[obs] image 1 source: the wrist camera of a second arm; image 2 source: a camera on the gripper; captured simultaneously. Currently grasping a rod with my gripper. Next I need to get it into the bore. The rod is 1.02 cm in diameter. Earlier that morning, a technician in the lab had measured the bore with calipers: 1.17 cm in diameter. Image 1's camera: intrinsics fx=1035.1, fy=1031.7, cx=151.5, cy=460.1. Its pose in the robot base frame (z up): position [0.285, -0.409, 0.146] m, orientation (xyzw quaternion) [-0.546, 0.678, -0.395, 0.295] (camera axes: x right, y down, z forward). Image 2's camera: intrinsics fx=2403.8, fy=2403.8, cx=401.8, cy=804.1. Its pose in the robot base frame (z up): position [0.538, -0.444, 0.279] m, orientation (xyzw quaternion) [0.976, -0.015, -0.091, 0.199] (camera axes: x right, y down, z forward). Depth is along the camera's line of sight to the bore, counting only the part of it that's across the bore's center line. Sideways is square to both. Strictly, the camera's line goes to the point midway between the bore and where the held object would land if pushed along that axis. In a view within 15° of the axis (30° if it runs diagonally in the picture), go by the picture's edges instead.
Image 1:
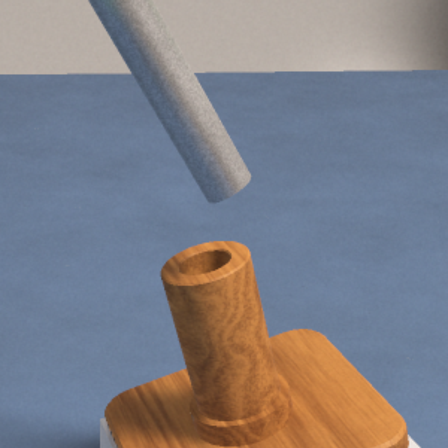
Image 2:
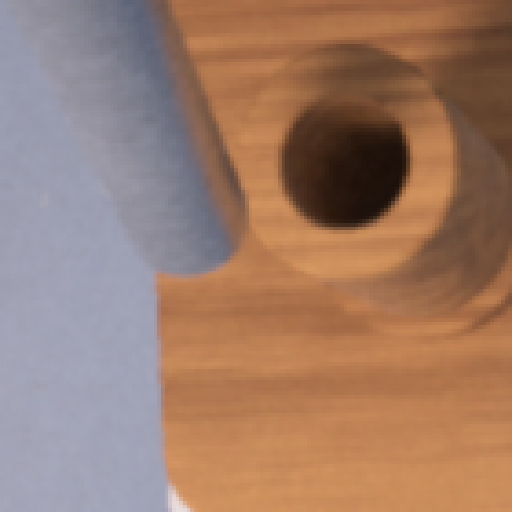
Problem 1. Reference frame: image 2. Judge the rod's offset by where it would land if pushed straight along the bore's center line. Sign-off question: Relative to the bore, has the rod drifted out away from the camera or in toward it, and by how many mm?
Out away from the camera, 4 mm
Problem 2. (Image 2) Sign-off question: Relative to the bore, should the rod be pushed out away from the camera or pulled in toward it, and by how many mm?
In toward the camera, 4 mm
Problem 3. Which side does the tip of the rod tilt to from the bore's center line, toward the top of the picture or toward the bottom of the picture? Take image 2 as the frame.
down
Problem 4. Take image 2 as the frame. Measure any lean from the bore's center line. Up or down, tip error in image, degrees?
Down 16°
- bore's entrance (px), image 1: [204, 261]
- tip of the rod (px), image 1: [229, 188]
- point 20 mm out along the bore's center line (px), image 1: [182, 176]
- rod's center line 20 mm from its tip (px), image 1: [179, 102]
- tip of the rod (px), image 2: [187, 218]
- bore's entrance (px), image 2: [344, 161]
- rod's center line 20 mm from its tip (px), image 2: [138, 108]
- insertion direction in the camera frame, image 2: [0.19, -0.10, 0.98]
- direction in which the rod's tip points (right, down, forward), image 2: [0.10, 0.17, 0.98]
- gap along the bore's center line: 18 mm
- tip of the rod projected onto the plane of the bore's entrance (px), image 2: [243, 245]
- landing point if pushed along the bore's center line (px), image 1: [246, 266]
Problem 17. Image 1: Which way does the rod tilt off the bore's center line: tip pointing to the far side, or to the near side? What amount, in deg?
2° to the near side
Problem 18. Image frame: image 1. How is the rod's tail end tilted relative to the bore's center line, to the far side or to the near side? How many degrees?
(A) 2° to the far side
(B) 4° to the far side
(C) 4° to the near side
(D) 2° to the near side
A
